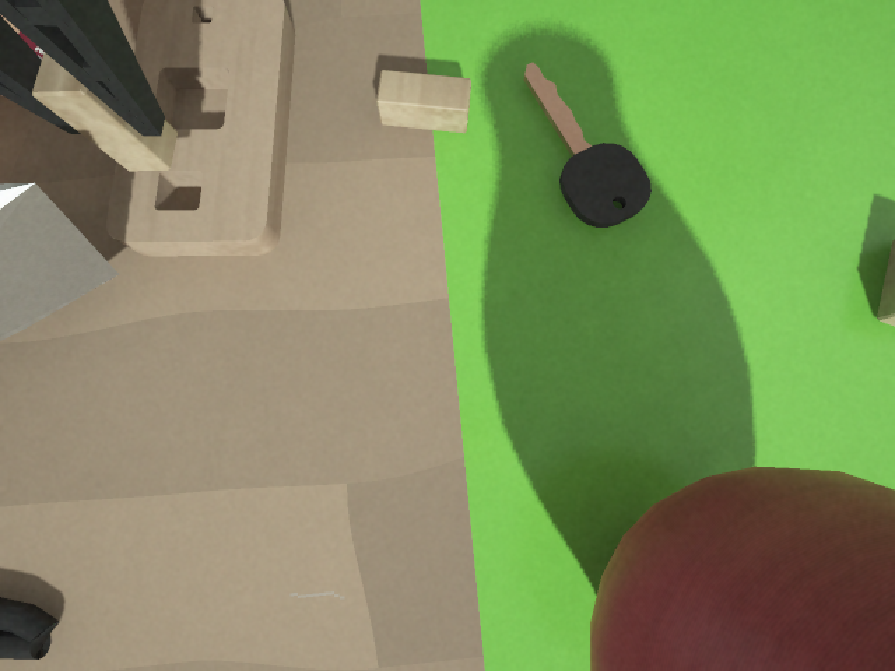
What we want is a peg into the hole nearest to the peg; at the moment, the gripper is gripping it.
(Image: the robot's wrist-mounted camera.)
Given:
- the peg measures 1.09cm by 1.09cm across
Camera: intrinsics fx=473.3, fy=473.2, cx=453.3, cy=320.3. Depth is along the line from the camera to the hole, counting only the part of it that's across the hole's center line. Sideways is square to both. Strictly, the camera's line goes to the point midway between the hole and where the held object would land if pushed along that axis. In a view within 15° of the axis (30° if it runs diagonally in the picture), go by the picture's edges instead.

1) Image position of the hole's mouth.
x=179, y=190
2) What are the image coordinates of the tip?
x=154, y=152
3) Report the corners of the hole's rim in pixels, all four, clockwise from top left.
x=159, y=170, x=203, y=170, x=198, y=210, x=154, y=210
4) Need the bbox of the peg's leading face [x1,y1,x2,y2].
[131, 134, 177, 170]
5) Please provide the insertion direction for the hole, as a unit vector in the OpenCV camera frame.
[-0.01, 0.23, 0.97]
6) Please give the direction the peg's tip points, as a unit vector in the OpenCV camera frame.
[0.07, 0.26, 0.96]
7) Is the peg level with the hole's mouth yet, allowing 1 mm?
No
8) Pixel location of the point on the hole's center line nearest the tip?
x=152, y=166
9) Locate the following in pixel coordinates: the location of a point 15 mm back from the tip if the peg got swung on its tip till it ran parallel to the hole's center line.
x=112, y=112
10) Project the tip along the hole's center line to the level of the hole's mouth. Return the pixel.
x=180, y=177
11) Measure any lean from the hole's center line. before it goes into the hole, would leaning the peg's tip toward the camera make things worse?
yes
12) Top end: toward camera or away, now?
away
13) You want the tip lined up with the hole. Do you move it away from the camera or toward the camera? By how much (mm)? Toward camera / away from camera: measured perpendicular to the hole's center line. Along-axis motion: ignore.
3 mm toward
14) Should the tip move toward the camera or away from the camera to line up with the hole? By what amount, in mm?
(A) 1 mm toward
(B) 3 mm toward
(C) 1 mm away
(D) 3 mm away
B
